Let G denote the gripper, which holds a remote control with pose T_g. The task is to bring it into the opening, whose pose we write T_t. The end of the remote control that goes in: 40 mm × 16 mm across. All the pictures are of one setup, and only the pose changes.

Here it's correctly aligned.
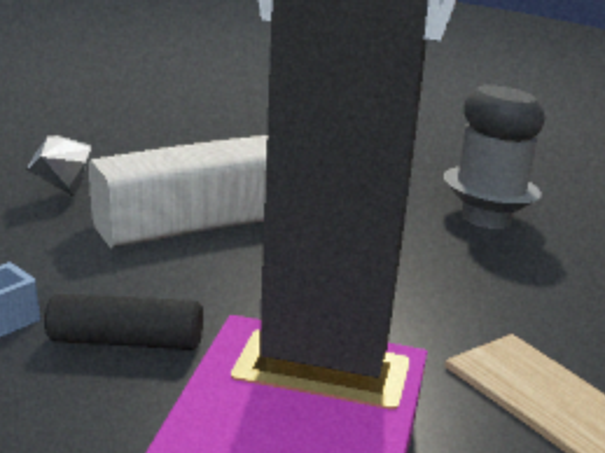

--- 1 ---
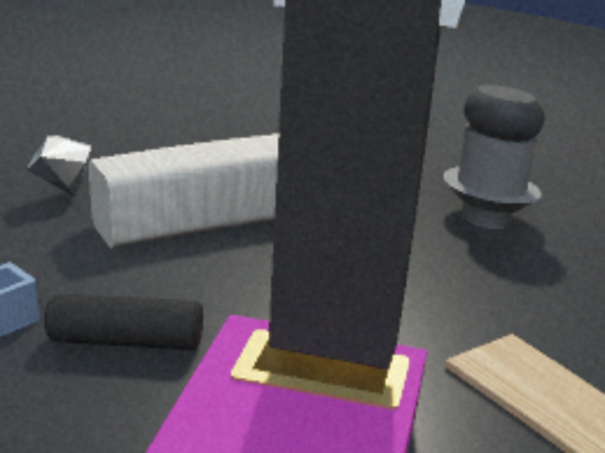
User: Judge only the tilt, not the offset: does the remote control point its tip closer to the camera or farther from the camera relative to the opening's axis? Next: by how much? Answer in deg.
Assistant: Closer, 1 degree
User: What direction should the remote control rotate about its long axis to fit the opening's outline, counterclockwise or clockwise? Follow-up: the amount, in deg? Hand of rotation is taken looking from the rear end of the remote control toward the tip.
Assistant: 0 degrees
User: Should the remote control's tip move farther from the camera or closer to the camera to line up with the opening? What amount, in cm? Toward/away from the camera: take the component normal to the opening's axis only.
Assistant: Farther, 0.10 cm
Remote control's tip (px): (333, 348)
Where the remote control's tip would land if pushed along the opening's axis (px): (331, 368)
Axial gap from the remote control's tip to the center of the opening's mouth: 0.79 cm

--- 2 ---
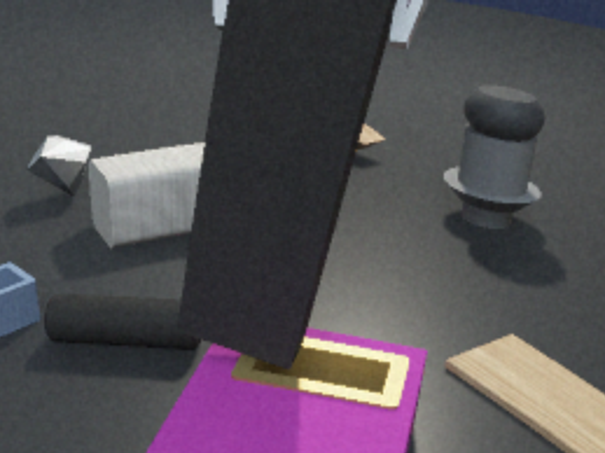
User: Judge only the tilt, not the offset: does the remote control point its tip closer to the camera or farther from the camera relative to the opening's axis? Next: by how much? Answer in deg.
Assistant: Farther, 7 degrees
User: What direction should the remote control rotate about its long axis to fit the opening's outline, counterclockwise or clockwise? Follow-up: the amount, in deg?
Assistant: Counterclockwise, 2 degrees
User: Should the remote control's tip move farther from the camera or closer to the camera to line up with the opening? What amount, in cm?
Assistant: Closer, 0.64 cm
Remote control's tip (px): (240, 339)
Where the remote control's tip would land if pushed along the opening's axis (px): (239, 350)
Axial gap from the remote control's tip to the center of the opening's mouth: 0.46 cm

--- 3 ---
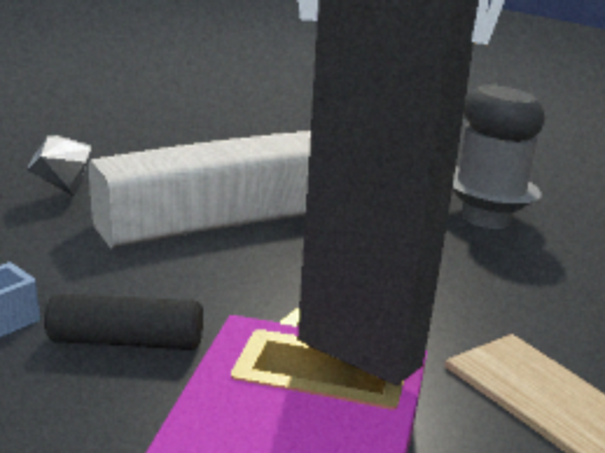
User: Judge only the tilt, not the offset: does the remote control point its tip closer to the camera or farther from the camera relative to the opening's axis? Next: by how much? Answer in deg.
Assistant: 0 degrees
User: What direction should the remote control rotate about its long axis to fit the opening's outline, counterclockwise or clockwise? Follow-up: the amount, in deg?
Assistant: Counterclockwise, 23 degrees
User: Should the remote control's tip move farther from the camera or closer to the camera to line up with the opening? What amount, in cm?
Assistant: Closer, 0.22 cm
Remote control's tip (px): (359, 355)
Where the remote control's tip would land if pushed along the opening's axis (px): (357, 366)
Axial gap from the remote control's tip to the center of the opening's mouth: 0.41 cm

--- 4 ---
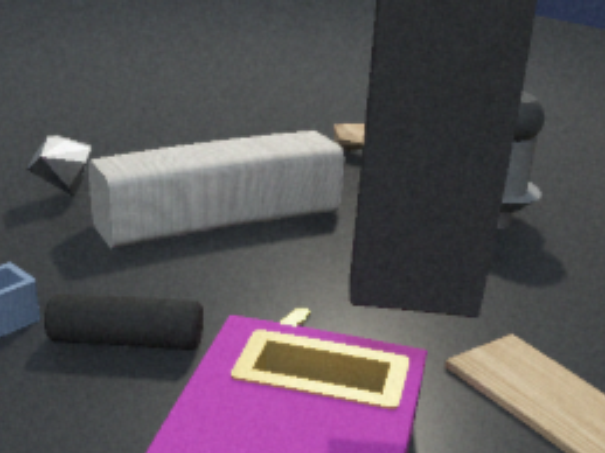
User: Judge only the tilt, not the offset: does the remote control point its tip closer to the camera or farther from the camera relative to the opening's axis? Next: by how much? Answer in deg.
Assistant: 0 degrees
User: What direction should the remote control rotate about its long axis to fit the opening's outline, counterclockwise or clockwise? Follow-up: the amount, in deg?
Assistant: Clockwise, 11 degrees
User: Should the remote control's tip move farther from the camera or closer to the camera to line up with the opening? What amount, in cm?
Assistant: Farther, 0.07 cm
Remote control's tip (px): (412, 300)
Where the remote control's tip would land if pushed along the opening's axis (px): (400, 377)
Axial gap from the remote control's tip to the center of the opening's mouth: 2.93 cm

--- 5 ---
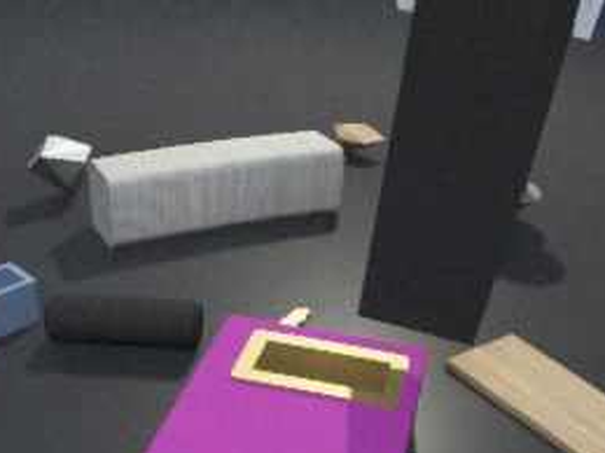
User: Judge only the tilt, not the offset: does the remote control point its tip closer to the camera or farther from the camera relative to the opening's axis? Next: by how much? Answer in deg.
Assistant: Farther, 11 degrees
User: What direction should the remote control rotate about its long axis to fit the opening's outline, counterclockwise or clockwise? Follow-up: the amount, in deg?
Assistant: 0 degrees
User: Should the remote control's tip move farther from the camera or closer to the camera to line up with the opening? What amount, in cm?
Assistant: Closer, 1.72 cm
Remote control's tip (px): (417, 318)
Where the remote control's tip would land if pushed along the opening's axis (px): (412, 351)
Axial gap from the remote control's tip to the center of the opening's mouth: 1.34 cm

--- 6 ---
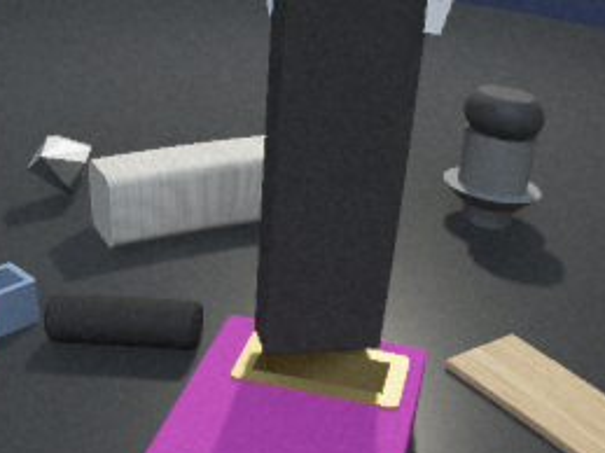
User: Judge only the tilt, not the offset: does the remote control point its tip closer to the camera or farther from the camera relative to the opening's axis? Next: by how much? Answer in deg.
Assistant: 0 degrees
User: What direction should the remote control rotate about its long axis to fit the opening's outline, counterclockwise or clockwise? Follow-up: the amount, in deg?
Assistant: Clockwise, 27 degrees
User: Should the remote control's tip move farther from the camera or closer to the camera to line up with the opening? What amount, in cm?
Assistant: Closer, 0.95 cm
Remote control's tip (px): (316, 340)
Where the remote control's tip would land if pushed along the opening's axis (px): (315, 350)
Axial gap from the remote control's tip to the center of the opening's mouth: 0.37 cm

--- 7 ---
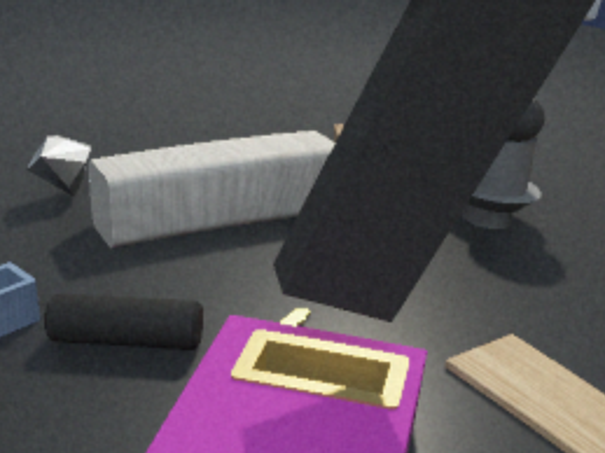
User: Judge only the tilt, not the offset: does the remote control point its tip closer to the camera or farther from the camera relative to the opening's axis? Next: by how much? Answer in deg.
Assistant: Farther, 2 degrees
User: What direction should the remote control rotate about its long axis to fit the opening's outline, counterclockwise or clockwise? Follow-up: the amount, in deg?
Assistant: Clockwise, 26 degrees
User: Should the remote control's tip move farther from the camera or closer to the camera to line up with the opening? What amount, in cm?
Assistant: Closer, 0.61 cm
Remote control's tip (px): (331, 295)
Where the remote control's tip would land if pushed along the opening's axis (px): (326, 356)
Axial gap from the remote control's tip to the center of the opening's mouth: 2.36 cm
